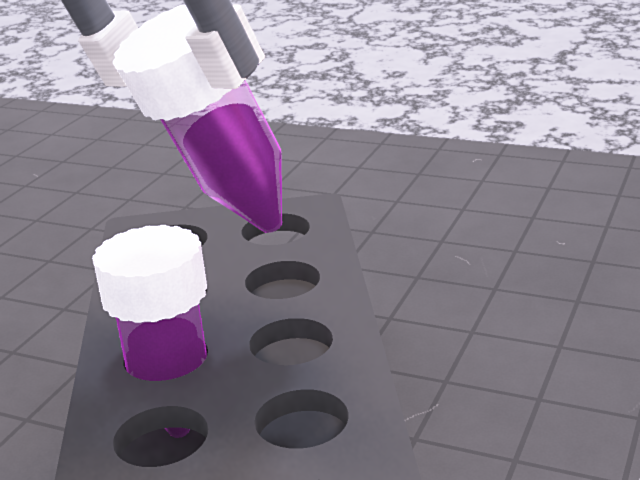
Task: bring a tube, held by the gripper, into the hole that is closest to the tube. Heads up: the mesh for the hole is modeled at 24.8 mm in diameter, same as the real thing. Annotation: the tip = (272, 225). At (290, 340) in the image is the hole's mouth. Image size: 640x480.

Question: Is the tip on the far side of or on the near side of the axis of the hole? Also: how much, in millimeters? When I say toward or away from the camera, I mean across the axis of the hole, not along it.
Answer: Far side, 2.0 mm
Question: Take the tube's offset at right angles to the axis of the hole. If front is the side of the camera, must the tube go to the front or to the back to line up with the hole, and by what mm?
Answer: To the front, 2.0 mm.
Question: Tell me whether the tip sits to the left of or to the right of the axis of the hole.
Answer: Left
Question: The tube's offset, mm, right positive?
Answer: -1.7 mm
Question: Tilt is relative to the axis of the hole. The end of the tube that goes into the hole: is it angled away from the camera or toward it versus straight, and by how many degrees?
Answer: Away from the camera, 9.7°
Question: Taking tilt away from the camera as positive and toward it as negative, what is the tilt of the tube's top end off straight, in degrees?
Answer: -9.7°
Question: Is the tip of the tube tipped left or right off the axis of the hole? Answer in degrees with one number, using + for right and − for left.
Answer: 18.4
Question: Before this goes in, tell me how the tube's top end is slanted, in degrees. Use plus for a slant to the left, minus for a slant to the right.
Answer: +18.4°
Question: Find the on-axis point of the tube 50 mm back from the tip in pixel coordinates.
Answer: (192, 80)
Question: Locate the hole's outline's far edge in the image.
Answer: (288, 318)
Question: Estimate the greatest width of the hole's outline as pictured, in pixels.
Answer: 84 px
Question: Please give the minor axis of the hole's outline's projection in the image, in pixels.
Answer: 46 px
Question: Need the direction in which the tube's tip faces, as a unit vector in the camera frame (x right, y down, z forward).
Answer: [0.37, 0.71, 0.59]
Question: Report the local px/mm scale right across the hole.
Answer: 3.4
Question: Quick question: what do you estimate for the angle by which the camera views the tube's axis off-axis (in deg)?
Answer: 55.8°
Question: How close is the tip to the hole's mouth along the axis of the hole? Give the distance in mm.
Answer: 37.5 mm
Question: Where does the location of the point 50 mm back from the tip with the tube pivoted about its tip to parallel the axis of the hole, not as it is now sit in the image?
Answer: (253, 52)
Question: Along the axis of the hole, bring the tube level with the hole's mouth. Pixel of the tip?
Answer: (284, 337)
